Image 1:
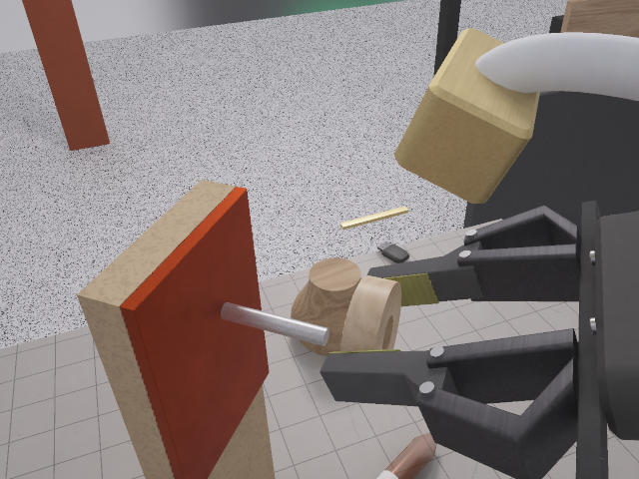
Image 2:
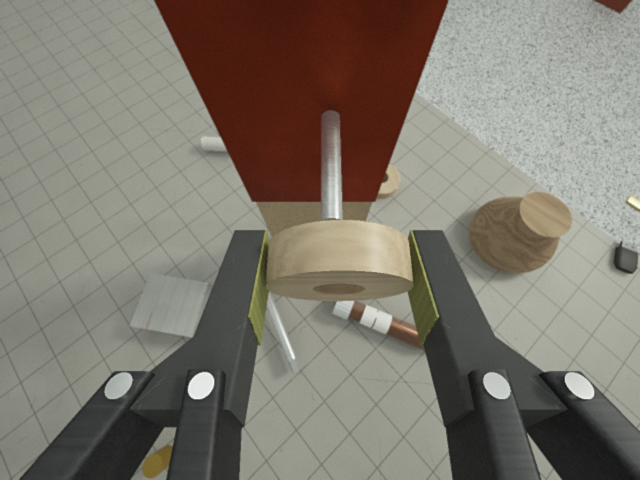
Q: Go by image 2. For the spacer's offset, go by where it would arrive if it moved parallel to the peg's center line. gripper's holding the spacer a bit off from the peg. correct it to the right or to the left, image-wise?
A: to the left
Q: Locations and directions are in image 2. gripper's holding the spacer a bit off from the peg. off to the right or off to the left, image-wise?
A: to the right
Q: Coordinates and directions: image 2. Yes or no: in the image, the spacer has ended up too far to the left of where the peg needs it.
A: No
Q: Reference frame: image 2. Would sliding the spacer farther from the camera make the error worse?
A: No
